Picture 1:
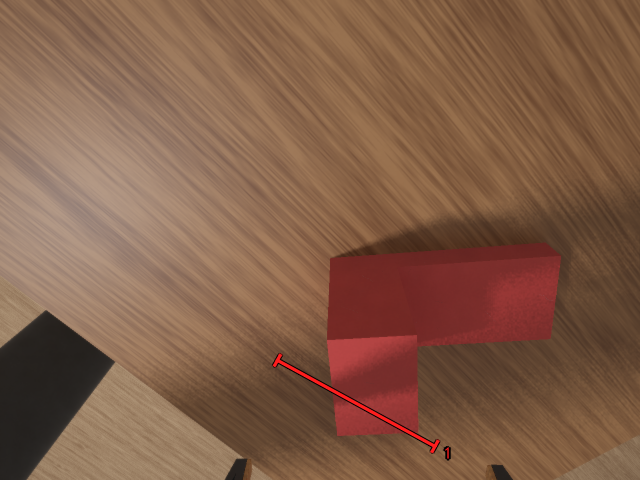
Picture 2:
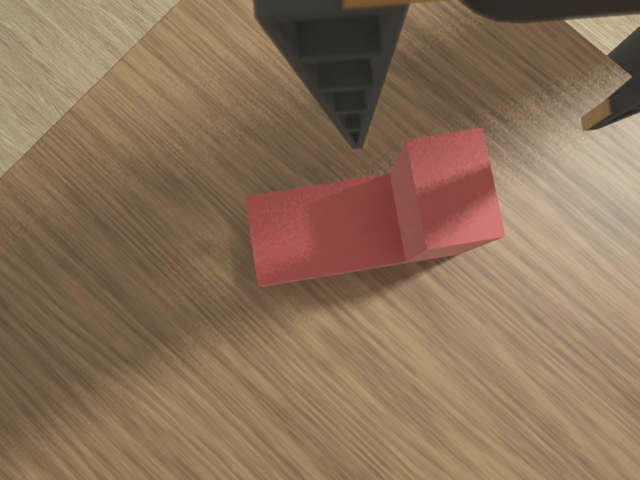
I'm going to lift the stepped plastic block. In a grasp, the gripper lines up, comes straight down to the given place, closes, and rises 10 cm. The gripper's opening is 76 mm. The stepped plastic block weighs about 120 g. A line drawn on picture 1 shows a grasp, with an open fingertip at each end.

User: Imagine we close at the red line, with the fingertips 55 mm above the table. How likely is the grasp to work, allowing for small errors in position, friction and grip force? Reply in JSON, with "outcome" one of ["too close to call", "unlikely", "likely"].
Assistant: {"outcome": "unlikely"}

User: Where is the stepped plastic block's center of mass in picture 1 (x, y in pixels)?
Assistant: (406, 319)
